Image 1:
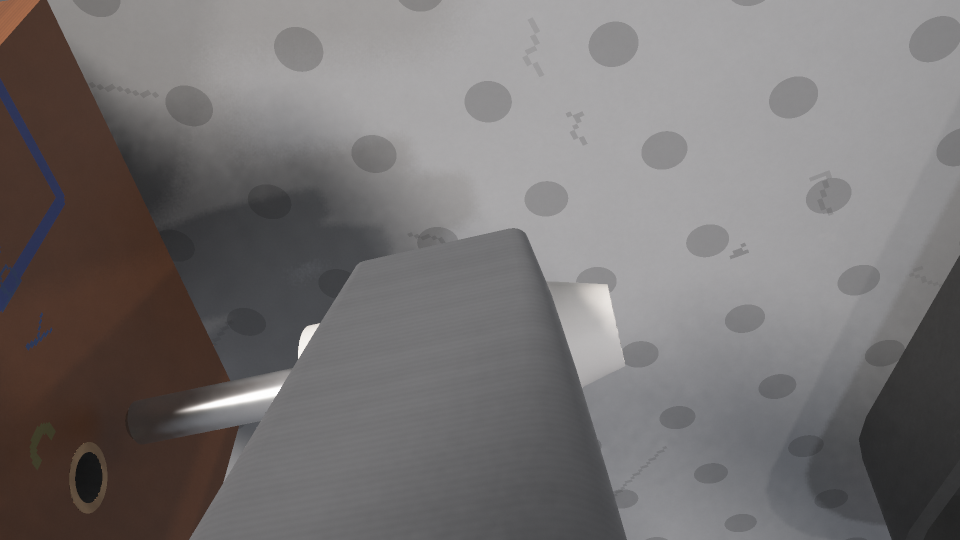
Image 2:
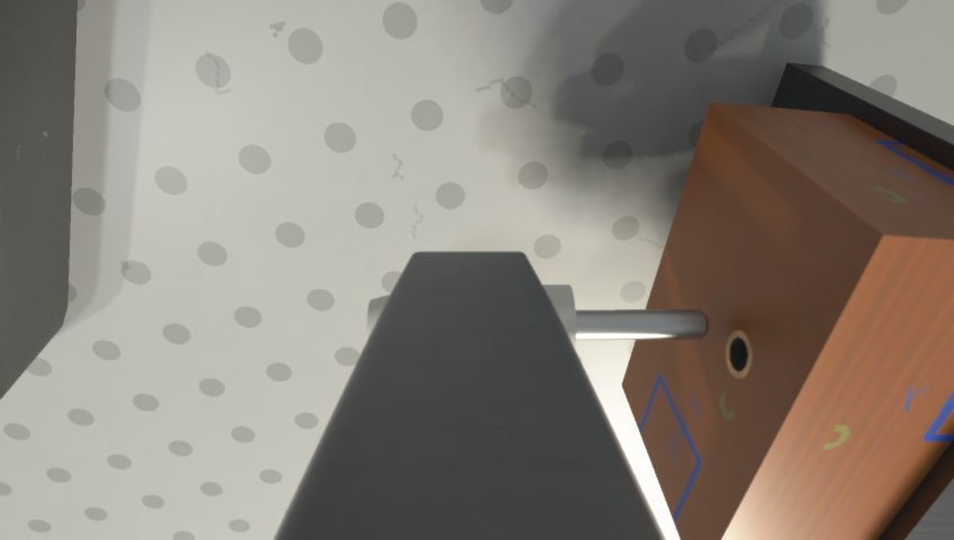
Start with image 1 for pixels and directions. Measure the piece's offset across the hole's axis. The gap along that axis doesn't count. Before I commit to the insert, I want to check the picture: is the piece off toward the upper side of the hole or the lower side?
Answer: It's off toward the upper side in the picture.
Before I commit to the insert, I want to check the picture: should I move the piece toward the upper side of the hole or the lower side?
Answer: Move it toward the lower side in the picture.
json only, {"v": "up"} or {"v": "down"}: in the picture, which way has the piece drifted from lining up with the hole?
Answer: {"v": "up"}
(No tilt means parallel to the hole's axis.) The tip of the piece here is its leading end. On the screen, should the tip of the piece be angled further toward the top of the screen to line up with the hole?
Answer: Yes
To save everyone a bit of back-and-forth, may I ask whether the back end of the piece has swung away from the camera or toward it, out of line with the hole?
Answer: Toward
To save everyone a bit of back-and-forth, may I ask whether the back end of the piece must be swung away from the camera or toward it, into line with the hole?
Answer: Away
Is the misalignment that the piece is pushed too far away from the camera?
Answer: Yes
